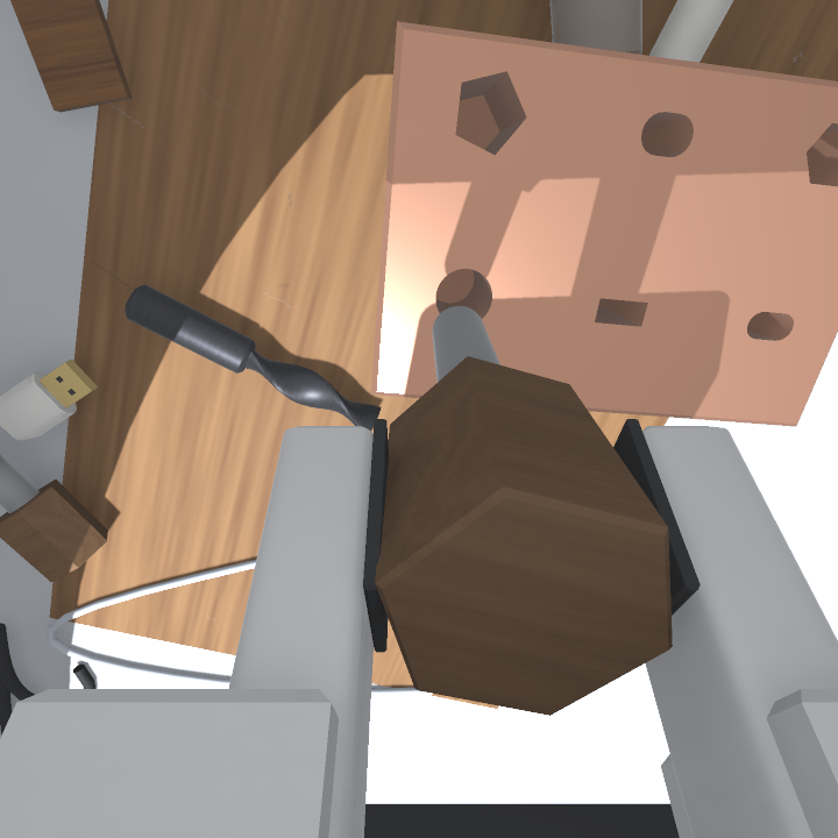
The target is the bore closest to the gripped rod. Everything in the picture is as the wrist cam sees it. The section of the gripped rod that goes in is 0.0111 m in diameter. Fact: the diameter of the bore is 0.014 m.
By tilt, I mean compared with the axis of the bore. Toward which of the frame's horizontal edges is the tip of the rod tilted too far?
Toward the top edge

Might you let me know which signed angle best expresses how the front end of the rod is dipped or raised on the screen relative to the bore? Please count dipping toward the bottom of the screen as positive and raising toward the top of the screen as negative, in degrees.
-3°

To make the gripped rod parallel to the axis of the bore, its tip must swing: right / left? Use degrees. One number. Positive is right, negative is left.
-3

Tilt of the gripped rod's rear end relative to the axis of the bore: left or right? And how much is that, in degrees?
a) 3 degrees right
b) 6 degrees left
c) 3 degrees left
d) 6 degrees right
c

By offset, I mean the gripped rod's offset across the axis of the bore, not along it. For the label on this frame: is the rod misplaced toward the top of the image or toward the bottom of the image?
Bottom

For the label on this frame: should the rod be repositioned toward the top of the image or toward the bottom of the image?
Top

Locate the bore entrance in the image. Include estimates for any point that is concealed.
[464, 298]

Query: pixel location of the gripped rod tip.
[458, 331]

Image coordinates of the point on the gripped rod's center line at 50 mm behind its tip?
[487, 447]

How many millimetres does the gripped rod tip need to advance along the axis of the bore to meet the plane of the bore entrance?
Can't tell exactly when looking along the axis: probably 11 to 25 mm. A side view would help.

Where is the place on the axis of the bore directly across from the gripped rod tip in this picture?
[476, 315]

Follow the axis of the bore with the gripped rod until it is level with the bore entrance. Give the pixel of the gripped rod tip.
[448, 312]
